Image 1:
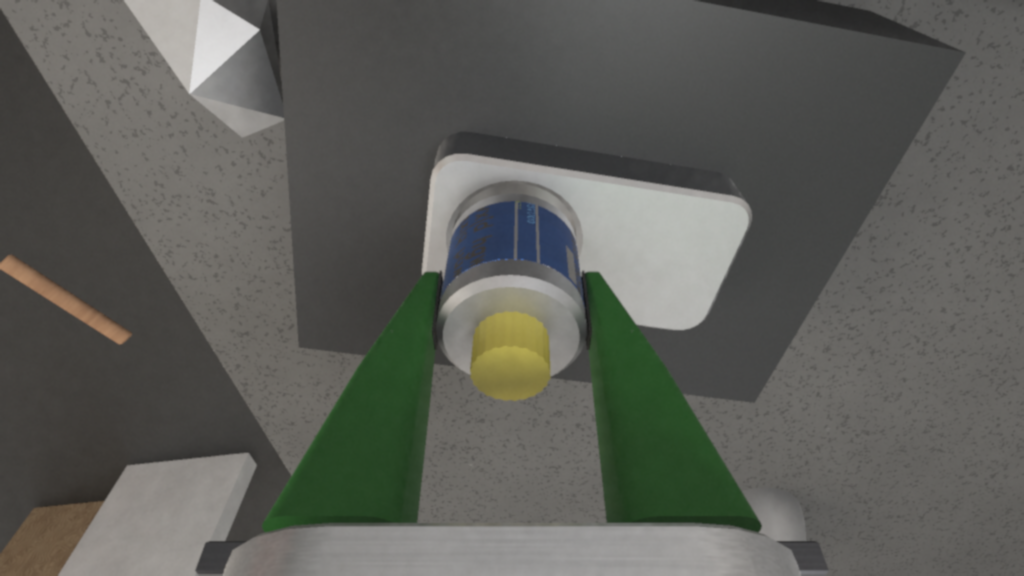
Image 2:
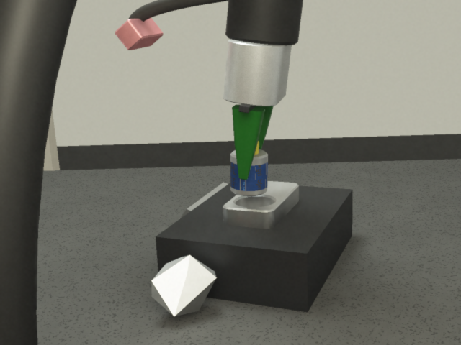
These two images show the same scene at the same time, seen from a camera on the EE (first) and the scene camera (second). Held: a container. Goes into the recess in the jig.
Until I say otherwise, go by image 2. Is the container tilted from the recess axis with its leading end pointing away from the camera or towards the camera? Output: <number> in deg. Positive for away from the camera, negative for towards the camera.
1
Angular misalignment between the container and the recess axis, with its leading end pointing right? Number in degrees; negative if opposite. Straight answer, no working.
-3
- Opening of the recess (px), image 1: [514, 243]
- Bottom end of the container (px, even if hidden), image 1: [513, 244]
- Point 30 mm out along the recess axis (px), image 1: [514, 297]
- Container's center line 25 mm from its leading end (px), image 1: [512, 296]
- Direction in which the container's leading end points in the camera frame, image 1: [0.02, -0.64, 0.77]
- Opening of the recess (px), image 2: [254, 200]
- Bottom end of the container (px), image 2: [248, 191]
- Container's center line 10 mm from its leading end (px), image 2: [248, 182]
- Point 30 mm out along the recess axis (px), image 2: [253, 173]
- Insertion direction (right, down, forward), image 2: [0.05, 0.96, 0.27]
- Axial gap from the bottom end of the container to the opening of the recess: 10.6 mm
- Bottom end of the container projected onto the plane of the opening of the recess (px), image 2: [249, 200]
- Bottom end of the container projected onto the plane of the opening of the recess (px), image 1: [513, 227]
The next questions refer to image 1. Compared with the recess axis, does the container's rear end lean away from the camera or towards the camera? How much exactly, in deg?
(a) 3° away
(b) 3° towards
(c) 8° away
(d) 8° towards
a
